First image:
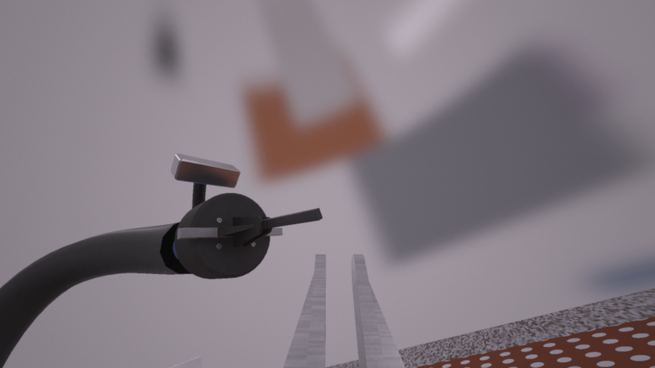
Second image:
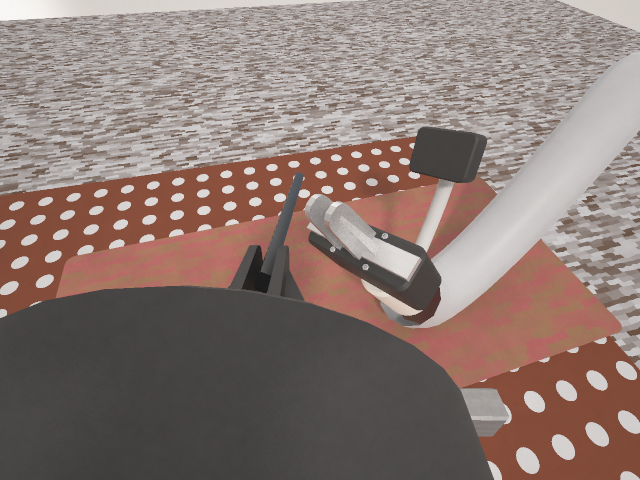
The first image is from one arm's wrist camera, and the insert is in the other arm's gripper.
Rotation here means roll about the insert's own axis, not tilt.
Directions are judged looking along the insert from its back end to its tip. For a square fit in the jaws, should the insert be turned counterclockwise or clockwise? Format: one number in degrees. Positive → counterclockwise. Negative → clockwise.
22
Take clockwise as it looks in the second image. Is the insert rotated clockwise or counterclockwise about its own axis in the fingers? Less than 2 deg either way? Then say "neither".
Clockwise
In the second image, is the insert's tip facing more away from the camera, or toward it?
Away
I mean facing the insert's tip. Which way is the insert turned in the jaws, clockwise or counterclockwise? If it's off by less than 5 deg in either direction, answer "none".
Counterclockwise
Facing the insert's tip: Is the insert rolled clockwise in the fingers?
No
